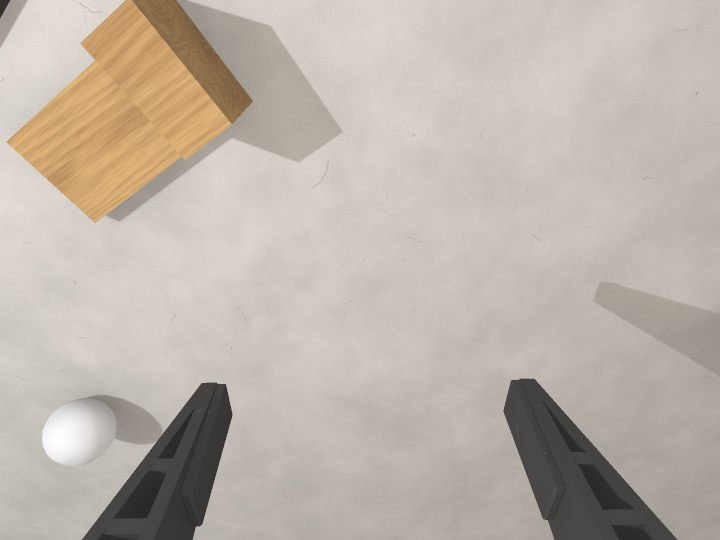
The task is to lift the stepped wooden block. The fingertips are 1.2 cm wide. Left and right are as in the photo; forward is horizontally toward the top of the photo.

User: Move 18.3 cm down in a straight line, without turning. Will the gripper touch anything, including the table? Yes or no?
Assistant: Yes
